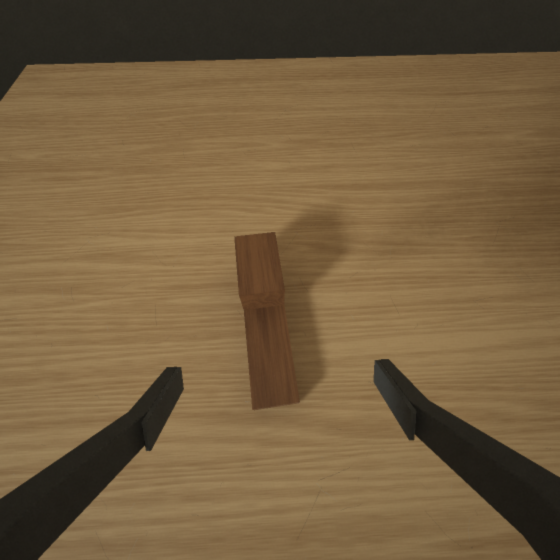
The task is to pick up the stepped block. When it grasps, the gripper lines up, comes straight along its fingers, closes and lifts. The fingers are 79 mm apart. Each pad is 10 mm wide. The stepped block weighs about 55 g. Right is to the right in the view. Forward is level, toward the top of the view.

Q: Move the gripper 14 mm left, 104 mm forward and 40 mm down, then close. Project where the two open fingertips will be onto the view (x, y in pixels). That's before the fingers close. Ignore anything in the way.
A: (204, 234) and (313, 231)

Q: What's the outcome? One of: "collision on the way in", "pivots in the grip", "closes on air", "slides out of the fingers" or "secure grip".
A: closes on air
